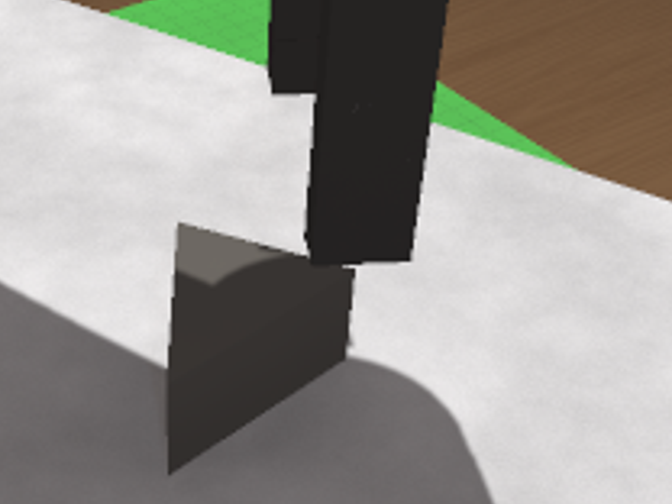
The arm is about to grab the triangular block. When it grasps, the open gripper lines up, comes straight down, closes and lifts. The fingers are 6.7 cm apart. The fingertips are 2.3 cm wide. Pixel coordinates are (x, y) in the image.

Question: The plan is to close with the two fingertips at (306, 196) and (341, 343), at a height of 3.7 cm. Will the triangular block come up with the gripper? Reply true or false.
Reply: false
